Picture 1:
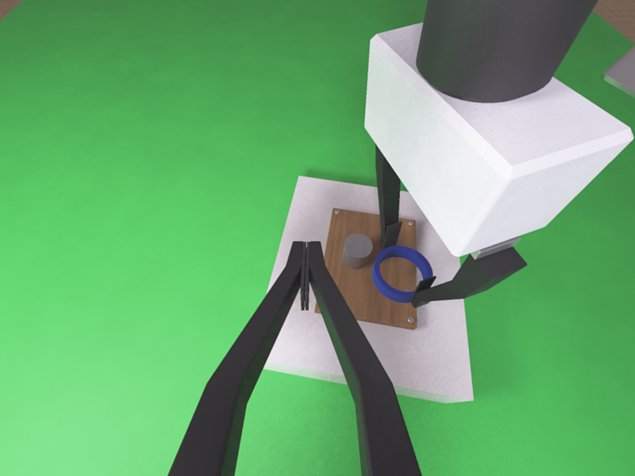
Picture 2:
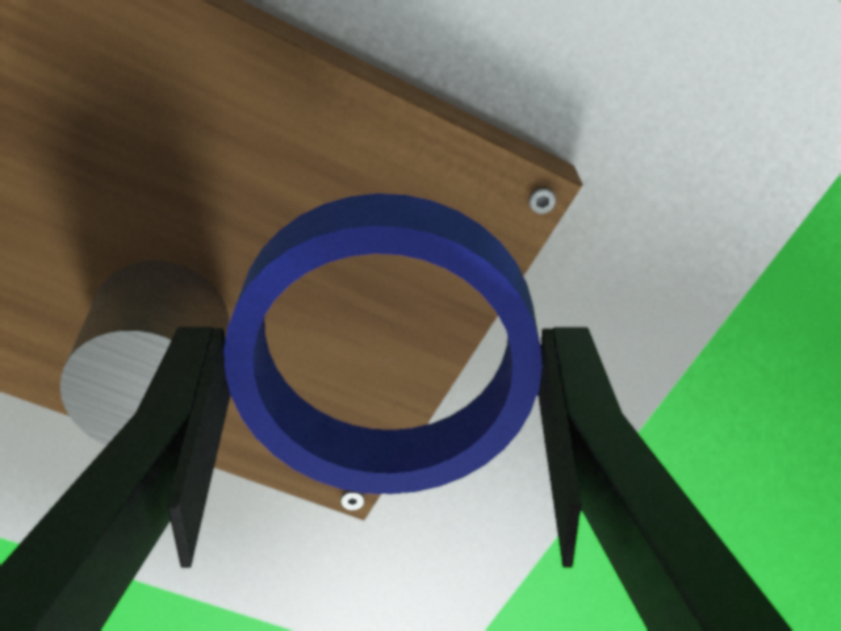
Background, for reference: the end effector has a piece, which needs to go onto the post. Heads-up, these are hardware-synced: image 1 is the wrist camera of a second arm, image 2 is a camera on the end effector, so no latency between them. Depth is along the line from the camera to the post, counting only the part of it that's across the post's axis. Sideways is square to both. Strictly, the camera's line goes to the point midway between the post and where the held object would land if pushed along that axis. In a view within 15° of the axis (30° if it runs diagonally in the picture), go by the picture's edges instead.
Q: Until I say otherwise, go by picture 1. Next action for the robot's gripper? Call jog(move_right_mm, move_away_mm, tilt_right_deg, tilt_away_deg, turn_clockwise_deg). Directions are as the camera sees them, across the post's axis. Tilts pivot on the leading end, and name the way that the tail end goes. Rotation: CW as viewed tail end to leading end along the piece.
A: jog(-41.5, 16.9, 2, -4, 0)
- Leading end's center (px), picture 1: x=399, y=276
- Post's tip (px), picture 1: x=358, y=245
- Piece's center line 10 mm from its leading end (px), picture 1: x=403, y=270
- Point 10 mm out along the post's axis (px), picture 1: x=360, y=239
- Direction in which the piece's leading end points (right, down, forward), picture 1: [-0.03, 0.58, 0.81]
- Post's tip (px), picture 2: x=137, y=394
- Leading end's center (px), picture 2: x=386, y=330
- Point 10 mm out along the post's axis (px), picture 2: x=126, y=431
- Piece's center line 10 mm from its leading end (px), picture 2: x=383, y=365
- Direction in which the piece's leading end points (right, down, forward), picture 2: [0.02, -0.49, 0.87]
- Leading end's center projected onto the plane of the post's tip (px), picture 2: x=384, y=299
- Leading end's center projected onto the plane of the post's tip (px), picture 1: x=396, y=281

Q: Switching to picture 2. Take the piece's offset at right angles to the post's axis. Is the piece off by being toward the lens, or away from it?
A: Toward the lens, 25 mm.
